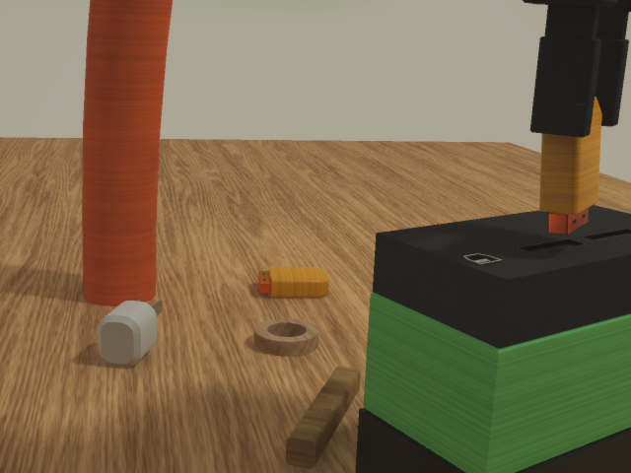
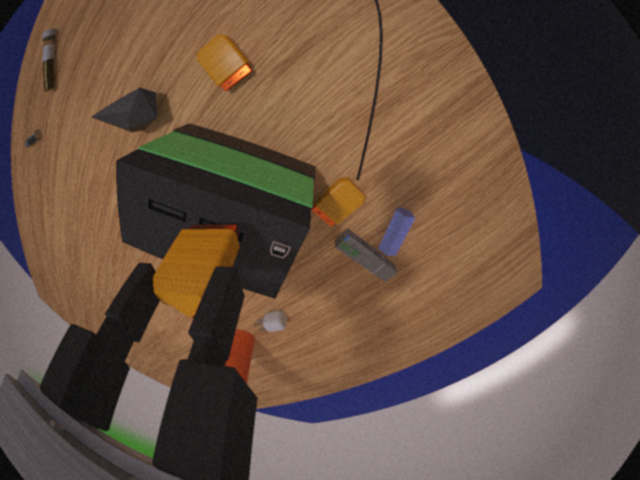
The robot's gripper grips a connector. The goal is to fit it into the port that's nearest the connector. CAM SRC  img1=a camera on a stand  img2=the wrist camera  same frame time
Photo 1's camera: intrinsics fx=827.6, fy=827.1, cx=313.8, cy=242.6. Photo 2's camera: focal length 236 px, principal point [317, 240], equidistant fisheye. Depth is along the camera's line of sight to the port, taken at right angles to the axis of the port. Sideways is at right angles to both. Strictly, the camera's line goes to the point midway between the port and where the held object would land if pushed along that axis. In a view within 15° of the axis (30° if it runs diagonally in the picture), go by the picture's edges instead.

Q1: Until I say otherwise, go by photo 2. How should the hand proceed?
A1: Tilt the connector's tail end 2° left and 4° closer to the camera, pivoting on its tip. Turn it 24° clockwise, as seen from its tail end. Shift the connector 2.9 mm right and 4.2 mm farther from the camera. Then guide it straight in.
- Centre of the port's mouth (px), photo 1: [551, 245]
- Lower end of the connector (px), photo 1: [568, 227]
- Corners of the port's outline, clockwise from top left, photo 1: [516, 248], [568, 239], [585, 243], [533, 253]
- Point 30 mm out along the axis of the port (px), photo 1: [561, 160]
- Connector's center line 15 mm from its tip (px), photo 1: [570, 184]
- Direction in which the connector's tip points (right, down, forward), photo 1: [0.02, 0.98, 0.20]
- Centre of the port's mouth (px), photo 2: [220, 230]
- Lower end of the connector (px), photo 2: [214, 229]
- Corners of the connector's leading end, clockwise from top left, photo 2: [190, 224], [236, 224], [239, 235], [194, 235]
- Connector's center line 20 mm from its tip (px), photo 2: [199, 257]
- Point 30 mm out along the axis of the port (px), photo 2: [200, 267]
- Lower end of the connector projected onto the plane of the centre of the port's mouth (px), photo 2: [219, 222]
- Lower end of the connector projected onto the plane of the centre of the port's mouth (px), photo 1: [565, 248]
